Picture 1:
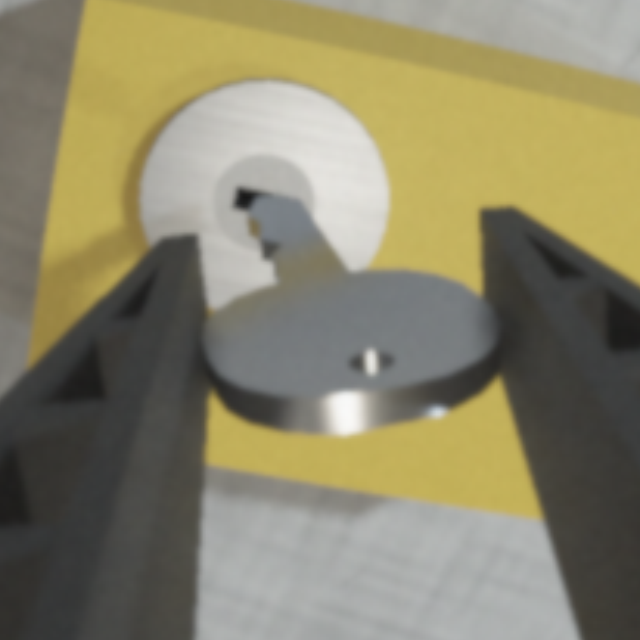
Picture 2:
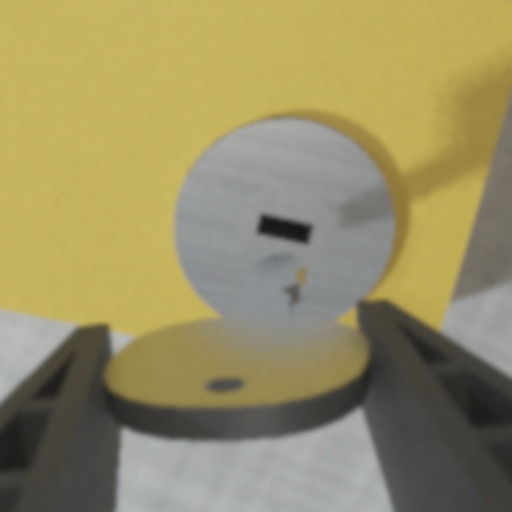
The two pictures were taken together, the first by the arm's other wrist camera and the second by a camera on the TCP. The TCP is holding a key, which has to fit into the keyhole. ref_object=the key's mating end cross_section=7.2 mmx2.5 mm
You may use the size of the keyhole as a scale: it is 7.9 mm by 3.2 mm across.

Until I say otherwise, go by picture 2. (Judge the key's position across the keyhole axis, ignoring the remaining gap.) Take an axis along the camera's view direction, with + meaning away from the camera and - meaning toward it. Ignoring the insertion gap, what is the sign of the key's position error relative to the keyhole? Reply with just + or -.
+
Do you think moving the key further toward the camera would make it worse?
No
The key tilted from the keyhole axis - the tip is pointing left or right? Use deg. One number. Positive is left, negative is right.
-11
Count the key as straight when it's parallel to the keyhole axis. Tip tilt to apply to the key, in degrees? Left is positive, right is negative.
+11°
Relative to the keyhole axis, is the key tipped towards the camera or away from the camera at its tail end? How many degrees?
towards, 4°
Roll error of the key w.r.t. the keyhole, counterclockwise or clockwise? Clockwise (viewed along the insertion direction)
counterclockwise
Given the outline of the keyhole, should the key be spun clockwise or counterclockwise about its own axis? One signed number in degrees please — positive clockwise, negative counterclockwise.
17
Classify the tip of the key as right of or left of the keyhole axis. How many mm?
left, 1.3 mm
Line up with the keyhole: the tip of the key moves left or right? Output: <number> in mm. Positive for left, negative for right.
-1.3
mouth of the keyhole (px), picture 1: (264, 203)
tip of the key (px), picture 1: (267, 205)
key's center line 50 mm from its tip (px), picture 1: (373, 381)
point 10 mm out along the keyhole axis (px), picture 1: (262, 228)
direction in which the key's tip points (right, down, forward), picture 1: [-0.31, -0.37, 0.88]
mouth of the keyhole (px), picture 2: (284, 229)
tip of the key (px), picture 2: (285, 262)
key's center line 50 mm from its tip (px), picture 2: (225, 403)
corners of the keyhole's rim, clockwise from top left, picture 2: (260, 212), (313, 224), (308, 245), (255, 233)
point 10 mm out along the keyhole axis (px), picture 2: (290, 247)
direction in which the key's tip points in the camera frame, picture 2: [0.08, -0.37, 0.93]
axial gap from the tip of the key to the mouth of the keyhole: 8.8 mm
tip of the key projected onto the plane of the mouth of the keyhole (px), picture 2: (280, 245)
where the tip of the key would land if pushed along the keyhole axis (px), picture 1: (268, 184)
